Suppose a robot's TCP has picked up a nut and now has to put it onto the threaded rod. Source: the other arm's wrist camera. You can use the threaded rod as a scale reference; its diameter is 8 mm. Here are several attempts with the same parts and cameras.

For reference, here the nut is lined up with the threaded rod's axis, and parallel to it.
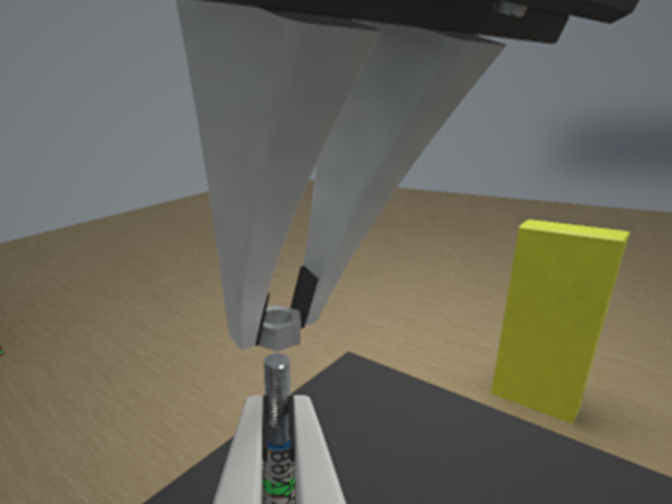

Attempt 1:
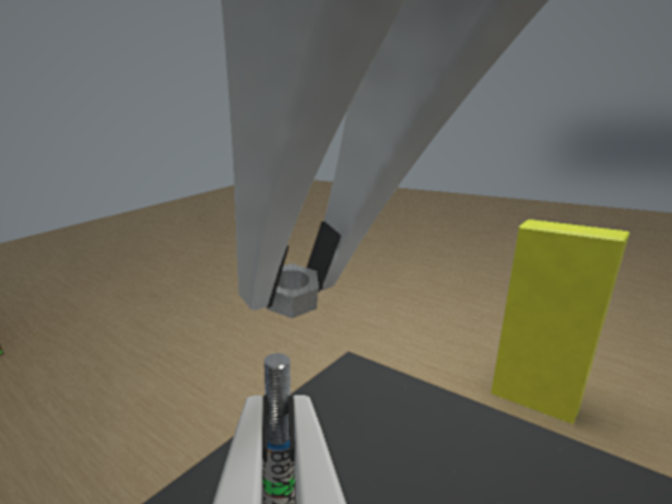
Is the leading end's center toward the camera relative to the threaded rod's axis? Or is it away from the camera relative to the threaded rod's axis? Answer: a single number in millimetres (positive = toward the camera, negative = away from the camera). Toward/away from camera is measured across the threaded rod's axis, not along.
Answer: +5
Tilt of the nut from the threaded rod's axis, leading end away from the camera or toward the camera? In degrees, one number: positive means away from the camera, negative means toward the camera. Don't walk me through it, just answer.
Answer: +12

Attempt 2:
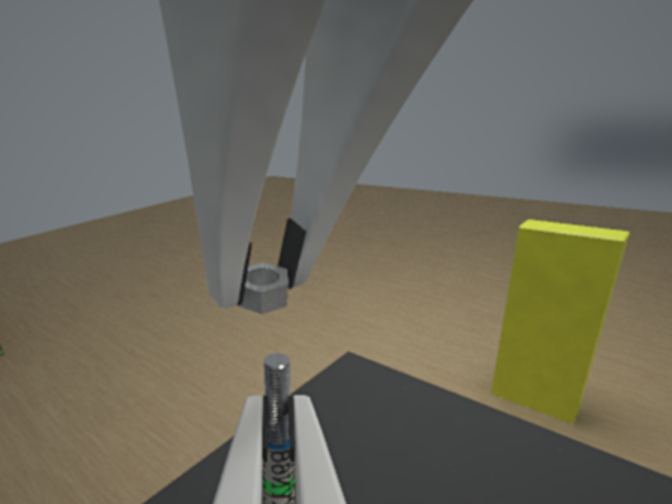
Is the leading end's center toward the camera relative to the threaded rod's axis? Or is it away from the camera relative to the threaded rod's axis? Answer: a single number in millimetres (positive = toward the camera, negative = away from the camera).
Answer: +3
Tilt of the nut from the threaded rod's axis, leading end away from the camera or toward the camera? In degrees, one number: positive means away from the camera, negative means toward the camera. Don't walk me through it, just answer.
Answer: +9

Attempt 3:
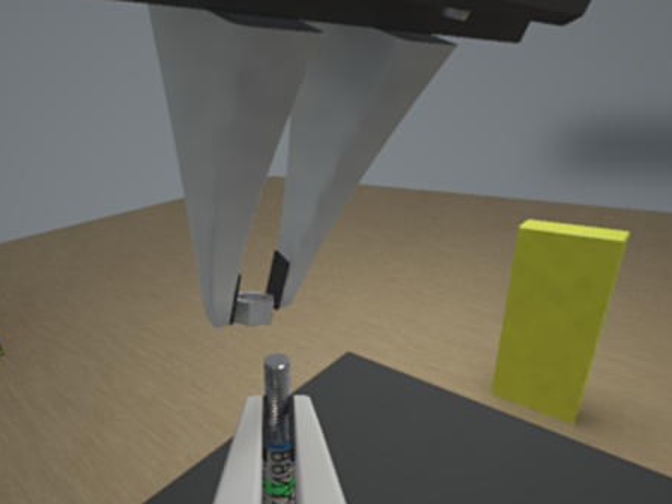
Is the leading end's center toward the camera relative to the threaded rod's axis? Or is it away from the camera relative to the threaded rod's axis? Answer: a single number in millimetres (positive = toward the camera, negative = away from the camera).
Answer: -8
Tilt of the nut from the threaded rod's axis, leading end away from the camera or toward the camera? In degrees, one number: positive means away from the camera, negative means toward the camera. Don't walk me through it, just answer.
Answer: -11
